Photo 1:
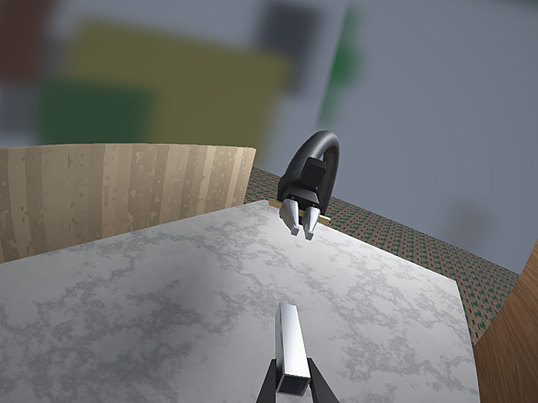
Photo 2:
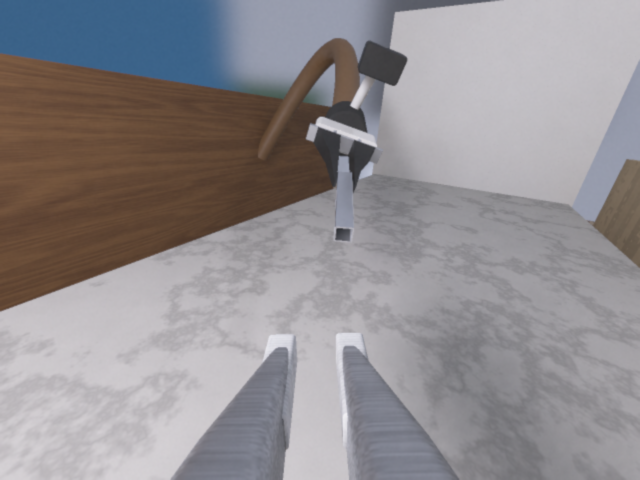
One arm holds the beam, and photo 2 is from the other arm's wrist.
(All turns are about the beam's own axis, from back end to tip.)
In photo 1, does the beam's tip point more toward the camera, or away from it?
Away
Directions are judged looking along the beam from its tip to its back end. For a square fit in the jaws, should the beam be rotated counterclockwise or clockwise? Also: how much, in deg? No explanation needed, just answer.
Clockwise, 15°
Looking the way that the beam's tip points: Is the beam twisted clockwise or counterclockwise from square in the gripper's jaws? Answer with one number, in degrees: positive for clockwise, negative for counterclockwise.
15
